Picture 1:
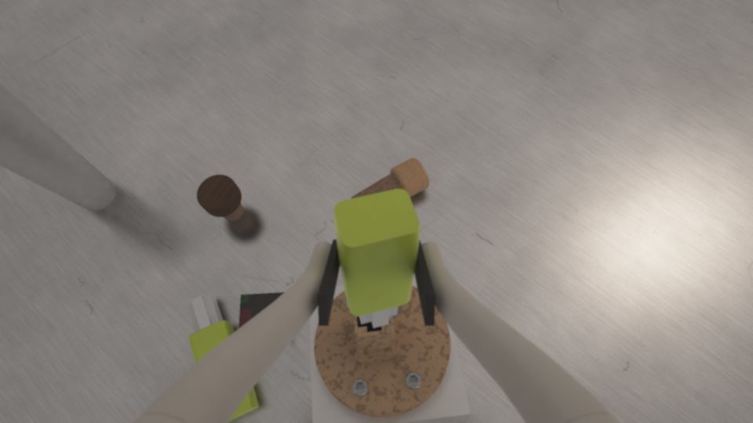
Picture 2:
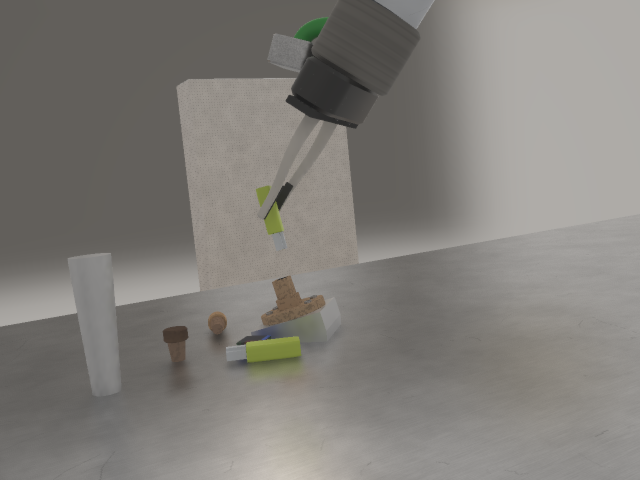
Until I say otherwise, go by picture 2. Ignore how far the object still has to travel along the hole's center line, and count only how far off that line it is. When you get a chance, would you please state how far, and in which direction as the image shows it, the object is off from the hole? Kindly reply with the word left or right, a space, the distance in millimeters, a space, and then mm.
right 7.7 mm

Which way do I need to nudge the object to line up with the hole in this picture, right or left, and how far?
Left, 7.7 mm

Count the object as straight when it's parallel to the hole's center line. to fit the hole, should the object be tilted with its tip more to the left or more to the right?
right

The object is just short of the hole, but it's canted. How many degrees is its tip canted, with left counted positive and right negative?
+3°

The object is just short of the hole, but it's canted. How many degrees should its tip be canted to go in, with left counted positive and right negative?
-3°

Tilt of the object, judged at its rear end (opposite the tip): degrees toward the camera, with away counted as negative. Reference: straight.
-2°

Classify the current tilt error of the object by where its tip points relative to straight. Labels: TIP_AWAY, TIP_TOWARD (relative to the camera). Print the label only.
TIP_TOWARD

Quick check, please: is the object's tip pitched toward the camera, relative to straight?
Yes
